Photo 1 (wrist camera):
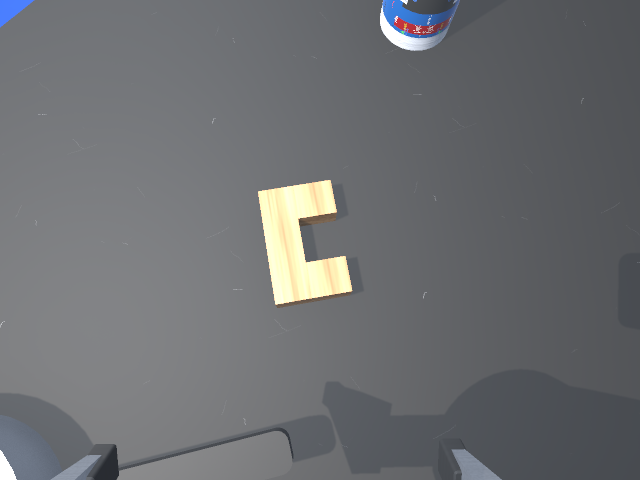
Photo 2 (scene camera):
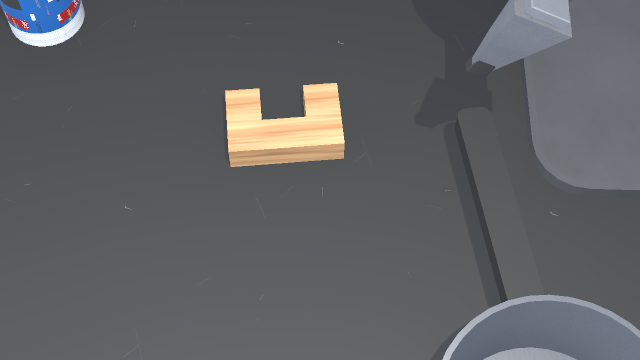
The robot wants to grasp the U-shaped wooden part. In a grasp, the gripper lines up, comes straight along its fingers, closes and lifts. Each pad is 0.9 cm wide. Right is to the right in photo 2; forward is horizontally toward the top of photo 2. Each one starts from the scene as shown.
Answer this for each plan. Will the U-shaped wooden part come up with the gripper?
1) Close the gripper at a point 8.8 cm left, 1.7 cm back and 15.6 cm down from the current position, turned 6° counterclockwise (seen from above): No.
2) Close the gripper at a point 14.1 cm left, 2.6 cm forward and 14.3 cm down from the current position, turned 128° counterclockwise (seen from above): No.
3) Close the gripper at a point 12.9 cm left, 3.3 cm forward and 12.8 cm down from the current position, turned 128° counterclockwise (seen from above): No.
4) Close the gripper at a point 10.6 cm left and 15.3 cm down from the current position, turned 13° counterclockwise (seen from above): Yes.
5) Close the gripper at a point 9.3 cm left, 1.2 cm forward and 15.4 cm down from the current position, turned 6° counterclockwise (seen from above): Yes.
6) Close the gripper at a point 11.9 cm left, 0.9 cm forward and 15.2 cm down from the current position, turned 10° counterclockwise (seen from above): Yes.
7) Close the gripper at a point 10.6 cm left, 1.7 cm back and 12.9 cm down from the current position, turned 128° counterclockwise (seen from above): No.
